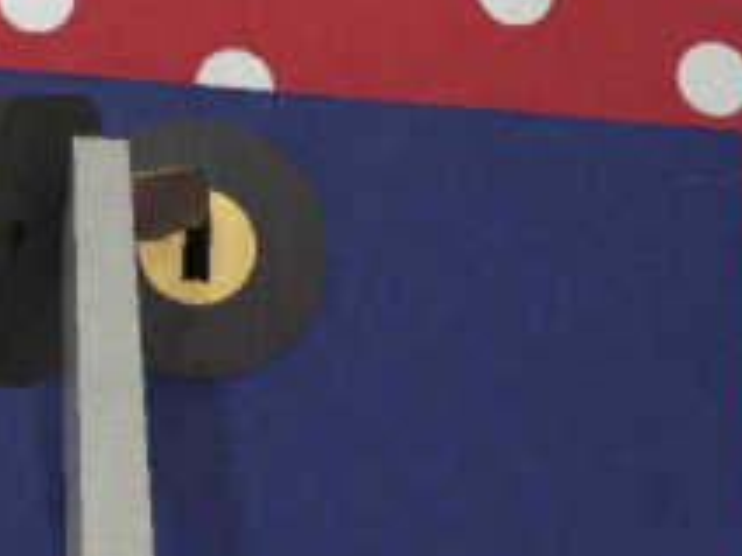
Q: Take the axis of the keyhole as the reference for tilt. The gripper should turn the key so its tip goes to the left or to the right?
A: So the tip goes to the left.
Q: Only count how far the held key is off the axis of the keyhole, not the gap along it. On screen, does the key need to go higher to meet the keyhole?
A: No
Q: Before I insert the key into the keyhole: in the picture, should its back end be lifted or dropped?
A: Lifted
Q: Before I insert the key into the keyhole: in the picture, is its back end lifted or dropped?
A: Dropped
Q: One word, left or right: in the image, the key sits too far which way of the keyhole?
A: left
